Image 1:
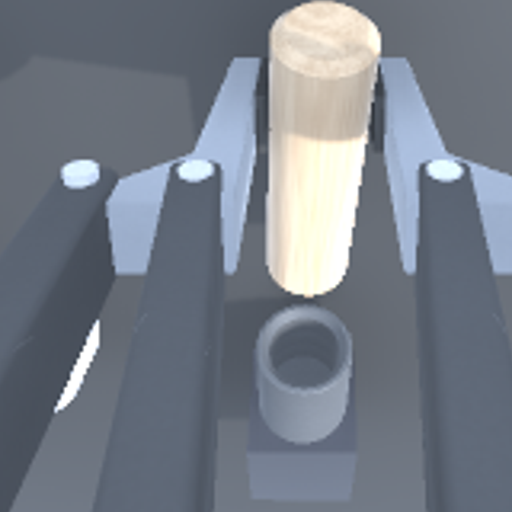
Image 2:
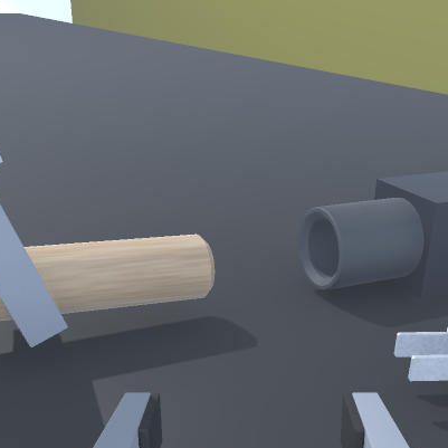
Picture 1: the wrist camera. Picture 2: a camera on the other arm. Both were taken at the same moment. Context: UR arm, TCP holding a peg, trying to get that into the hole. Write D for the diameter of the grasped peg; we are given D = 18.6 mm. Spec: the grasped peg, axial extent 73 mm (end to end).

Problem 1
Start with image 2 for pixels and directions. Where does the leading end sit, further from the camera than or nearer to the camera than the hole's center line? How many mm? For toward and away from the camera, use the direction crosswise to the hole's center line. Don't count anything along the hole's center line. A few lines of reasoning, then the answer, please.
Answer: Image 2: leading end at [205, 265], hole at [318, 249]
Image 1: leading end at [306, 263], hole at [304, 346]
Let g be the gap along the axis, d the offset away from image 2's camera, and s the offset downward in image 2
s ≈ -0.1 mm
In image 2 it looks 34.1 mm out along the axis: 0.85 g + 0.53 d = 34.1
In image 1 it looks 0.0 mm across the axis (right is positive): 0.92 d - 0.39 s = 0.0
Solving: g = 40.1 mm, d = 0.0 mm
Answer: 0.0 mm
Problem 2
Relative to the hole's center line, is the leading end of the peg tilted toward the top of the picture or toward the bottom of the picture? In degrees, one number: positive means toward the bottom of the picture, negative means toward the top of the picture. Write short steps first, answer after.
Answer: Leading end at [205, 265]
30 mm back along its center line: [107, 275]
If it were straight, that would be at [108, 280]
The difference has a component of 5.2 px toward the top of the picture
At about 3.65 px/mm, that's 5.2 / 3.65 = 1.4 mm
Its rear end leans asin(1.4 / 30) = 3° that way, so its leading end points toward the bottom of the picture
Answer: 3
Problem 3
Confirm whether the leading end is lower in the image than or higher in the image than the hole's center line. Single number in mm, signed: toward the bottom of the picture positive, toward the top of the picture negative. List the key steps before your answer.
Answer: Leading end at [205, 265], hole at [318, 249]
Gap along the axis ≈ 40.2 mm
Pushed straight in, it lands at [318, 249]
Its miss has a component of 0.4 px toward the top of the picture
Scale that way ≈ 3.19 px/mm
Offset = 0.4 / 3.19 = 0.1 mm
Answer: -0.1
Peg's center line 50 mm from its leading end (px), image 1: [318, 123]
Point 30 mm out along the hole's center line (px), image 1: [306, 286]
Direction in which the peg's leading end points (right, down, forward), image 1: [-0.06, 0.69, 0.73]
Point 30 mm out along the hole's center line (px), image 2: [235, 261]
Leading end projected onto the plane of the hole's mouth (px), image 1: [304, 347]
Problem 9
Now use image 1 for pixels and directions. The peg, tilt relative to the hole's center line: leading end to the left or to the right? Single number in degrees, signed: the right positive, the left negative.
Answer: -2
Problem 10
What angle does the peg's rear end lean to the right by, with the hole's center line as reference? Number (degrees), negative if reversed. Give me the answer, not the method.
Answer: 2
